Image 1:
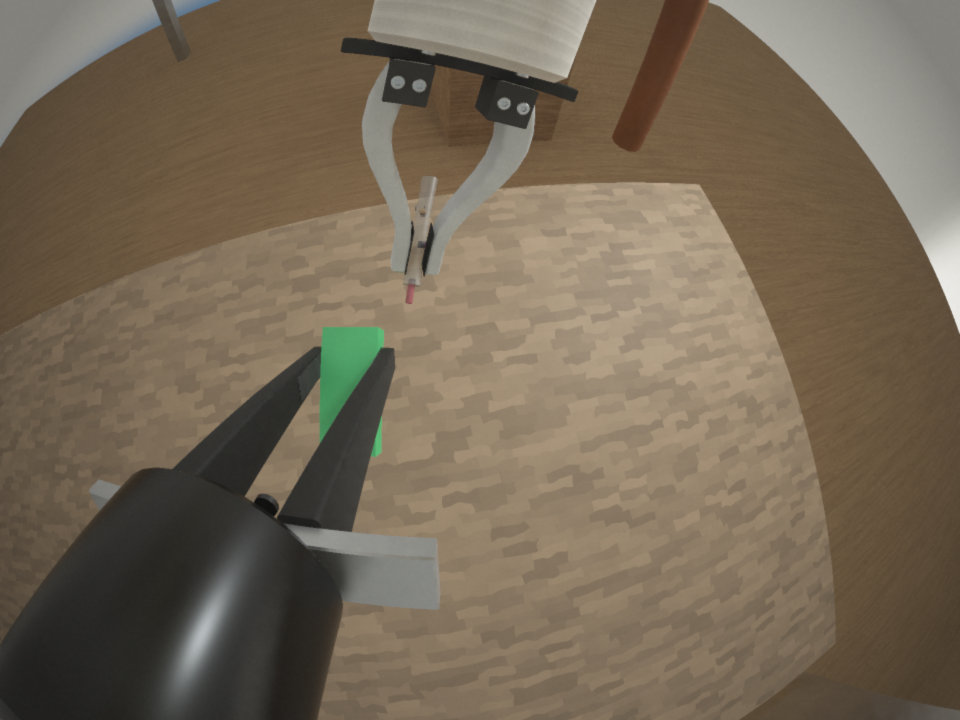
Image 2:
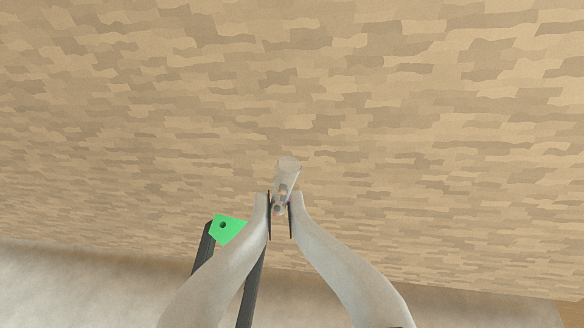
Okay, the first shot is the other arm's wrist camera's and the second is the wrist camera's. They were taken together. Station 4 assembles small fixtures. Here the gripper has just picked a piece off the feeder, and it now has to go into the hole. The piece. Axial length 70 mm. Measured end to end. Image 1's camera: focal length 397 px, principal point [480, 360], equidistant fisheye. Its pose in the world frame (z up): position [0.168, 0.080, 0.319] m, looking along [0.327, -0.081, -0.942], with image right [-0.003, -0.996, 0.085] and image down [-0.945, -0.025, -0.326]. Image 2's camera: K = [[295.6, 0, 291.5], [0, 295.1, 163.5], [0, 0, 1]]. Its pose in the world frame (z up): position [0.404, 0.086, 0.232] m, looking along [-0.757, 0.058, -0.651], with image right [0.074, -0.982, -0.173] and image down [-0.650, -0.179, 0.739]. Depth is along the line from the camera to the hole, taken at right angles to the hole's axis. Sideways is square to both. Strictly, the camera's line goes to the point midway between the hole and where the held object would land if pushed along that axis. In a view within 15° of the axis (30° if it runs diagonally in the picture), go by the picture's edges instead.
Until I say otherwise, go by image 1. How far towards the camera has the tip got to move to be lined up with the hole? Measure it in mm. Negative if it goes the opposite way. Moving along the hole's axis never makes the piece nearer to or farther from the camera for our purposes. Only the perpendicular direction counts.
3

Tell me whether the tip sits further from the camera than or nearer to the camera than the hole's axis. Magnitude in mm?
further, 3 mm

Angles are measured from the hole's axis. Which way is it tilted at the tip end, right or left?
left

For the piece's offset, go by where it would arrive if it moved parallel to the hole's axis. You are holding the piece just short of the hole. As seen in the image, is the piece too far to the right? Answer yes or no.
Yes

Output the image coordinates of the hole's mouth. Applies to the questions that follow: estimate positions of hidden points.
[340, 328]

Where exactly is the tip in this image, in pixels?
[408, 303]

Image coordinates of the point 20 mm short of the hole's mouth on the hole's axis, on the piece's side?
[343, 287]

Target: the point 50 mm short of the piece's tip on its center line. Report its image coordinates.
[423, 211]

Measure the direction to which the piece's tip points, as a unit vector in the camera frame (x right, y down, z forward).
[-0.12, 0.99, -0.07]

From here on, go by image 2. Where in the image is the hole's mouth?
[222, 224]

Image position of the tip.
[275, 213]

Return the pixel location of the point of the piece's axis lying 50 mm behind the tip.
[284, 183]

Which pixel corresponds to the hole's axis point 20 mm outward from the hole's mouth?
[215, 215]

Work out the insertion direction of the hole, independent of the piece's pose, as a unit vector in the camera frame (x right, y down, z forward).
[-0.02, 0.43, 0.90]

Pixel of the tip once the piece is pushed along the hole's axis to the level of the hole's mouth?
[276, 220]

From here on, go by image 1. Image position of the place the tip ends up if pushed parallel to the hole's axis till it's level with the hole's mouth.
[407, 332]
